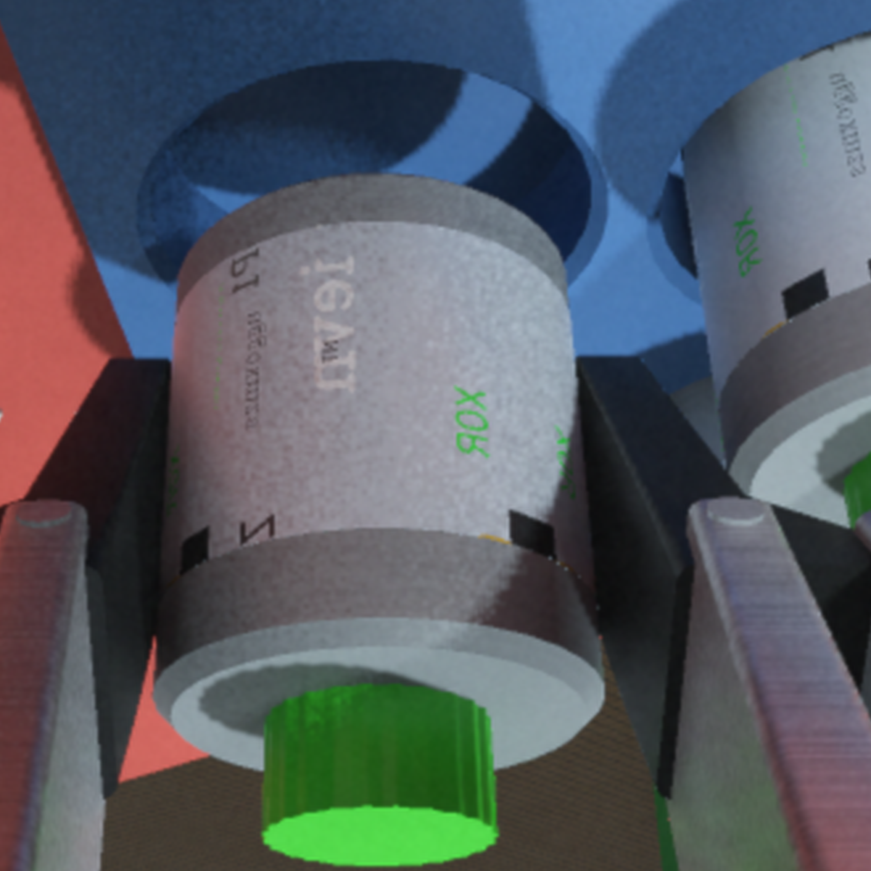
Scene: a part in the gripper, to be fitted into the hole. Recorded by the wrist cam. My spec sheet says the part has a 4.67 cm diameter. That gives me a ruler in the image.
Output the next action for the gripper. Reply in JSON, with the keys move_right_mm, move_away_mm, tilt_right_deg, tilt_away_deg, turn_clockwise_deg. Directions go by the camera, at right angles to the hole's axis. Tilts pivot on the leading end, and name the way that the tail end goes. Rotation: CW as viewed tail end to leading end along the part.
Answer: {"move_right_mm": 0.1, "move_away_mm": -1.5, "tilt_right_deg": 0, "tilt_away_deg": 0, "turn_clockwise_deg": 0}
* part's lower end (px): [370, 287]
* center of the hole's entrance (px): [370, 229]
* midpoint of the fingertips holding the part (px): [371, 448]
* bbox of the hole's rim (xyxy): [151, 72, 592, 349]
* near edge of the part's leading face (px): [368, 172]
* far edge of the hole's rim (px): [372, 349]
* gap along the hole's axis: 0.0076 m
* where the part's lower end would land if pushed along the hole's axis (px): [369, 237]
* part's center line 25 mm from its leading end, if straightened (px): [373, 469]
